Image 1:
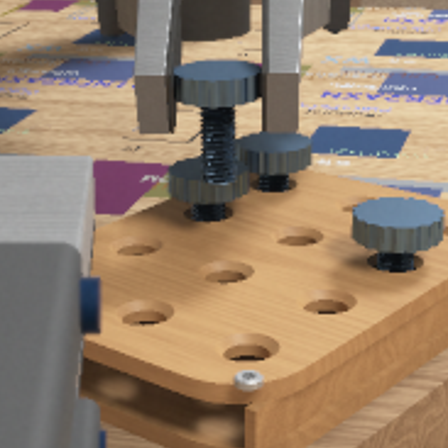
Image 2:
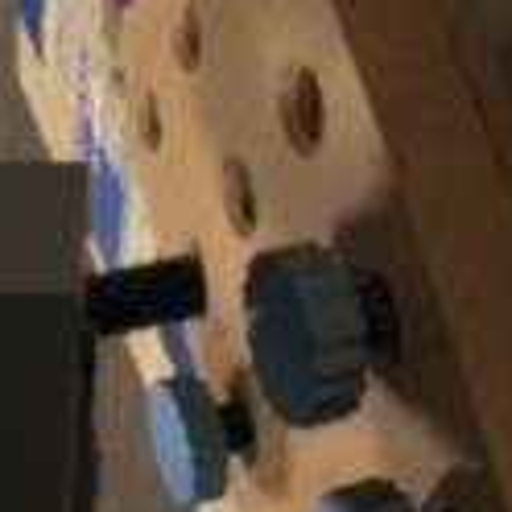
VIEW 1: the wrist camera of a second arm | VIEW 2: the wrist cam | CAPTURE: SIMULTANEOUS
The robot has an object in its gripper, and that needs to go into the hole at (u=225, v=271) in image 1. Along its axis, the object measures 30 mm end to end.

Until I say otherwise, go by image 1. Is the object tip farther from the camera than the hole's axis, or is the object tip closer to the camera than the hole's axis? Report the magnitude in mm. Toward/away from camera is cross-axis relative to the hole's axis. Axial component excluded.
24.7 mm farther

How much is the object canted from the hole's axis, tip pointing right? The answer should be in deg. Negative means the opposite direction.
0.0
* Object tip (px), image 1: (219, 180)
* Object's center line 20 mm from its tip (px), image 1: (217, 108)
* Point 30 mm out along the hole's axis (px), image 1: (223, 162)
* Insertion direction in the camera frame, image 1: [0.03, 0.87, 0.50]
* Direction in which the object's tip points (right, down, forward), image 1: [0.03, 0.87, 0.50]
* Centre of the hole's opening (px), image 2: (238, 197)
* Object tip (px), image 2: (197, 285)
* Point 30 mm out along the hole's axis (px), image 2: (63, 229)
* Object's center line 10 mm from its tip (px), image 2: (130, 299)
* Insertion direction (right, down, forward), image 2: [0.94, -0.20, 0.29]
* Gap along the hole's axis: 17.0 mm
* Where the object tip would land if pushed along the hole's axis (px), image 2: (303, 264)
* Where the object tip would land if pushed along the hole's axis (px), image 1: (220, 238)
